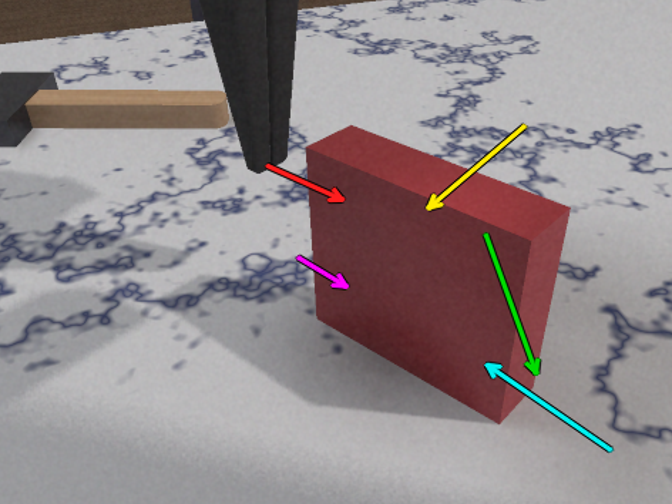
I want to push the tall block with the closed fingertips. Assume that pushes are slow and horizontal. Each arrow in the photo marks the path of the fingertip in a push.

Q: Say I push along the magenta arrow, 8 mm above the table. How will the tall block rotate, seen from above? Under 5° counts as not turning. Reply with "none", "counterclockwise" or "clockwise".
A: none
